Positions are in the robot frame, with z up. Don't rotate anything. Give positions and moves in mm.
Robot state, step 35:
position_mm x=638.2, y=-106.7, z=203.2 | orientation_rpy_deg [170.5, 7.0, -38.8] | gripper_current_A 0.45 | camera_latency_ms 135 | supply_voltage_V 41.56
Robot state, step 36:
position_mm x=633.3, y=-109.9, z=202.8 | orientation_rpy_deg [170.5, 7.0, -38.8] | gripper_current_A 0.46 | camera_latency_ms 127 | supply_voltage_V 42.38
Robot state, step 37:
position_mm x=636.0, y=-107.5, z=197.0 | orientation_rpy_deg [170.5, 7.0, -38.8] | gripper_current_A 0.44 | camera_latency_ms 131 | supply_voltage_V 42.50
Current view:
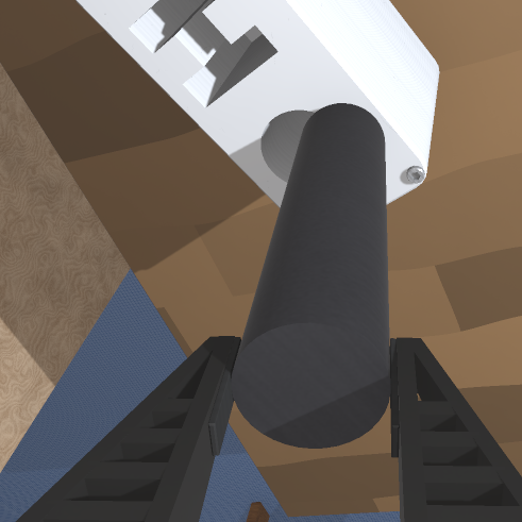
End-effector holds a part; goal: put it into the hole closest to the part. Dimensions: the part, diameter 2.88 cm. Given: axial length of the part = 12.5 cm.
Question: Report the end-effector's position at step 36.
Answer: x=633.3, y=-109.9, z=202.8
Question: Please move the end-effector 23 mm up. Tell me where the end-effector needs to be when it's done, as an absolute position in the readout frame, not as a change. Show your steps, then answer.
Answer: Now at x=636.0, y=-107.5, z=197.0
Move by x=0.0, y=0.0, z=23.0
x: 636.0 + 0.0 = 636.0
y: -107.5 + 0.0 = -107.5
z: 197.0 + 23.0 = 220.0
So: x=636.0, y=-107.5, z=220.0
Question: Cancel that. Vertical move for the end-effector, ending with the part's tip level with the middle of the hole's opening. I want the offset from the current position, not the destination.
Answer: x=0.0, y=0.0, z=-5.7
